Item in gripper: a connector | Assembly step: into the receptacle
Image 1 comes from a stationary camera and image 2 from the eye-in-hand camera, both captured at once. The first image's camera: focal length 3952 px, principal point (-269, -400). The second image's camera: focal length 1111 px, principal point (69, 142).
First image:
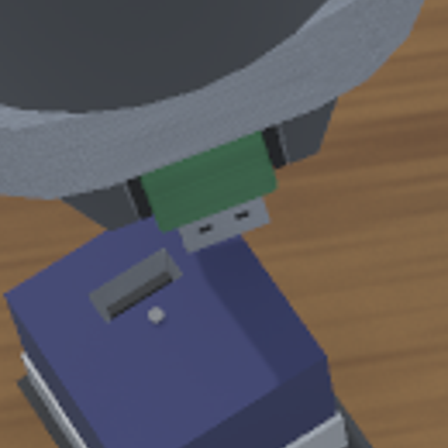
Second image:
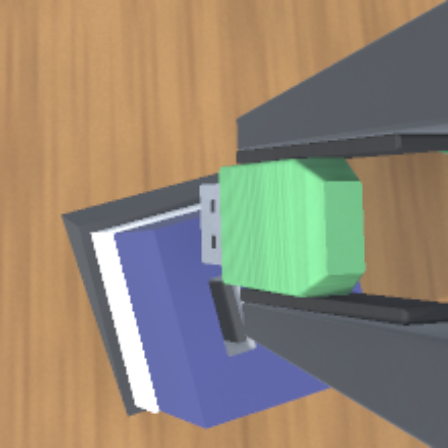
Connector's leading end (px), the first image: (223, 224)
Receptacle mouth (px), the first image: (135, 285)
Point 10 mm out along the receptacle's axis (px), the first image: (127, 257)
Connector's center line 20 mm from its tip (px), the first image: (203, 165)
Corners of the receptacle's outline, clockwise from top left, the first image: (87, 295), (164, 247), (183, 275), (106, 323)
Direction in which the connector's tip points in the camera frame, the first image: [0.24, 0.52, 0.82]
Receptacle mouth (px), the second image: (232, 313)
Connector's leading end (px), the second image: (214, 223)
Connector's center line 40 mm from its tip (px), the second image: (332, 227)
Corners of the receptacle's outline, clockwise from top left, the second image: (207, 279), (235, 271), (256, 348), (228, 357)
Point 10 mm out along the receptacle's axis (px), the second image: (258, 316)
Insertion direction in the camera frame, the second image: [-0.24, 0.11, 0.96]
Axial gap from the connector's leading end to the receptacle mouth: 2 mm
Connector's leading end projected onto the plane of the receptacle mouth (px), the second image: (209, 223)
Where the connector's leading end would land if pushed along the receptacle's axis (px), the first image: (225, 230)
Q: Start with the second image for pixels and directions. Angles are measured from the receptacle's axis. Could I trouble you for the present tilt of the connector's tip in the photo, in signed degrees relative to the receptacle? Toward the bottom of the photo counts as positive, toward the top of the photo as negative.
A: -3°
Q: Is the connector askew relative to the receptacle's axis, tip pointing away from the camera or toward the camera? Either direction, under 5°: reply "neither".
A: neither
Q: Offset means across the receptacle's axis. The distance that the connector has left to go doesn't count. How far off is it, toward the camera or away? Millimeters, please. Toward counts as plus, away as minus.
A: +4 mm
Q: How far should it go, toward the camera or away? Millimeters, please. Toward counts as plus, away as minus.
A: -4 mm
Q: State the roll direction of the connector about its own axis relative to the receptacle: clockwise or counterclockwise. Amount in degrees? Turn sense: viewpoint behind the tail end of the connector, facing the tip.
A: Clockwise, 13°
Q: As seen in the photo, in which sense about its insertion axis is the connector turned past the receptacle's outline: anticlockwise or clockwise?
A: clockwise
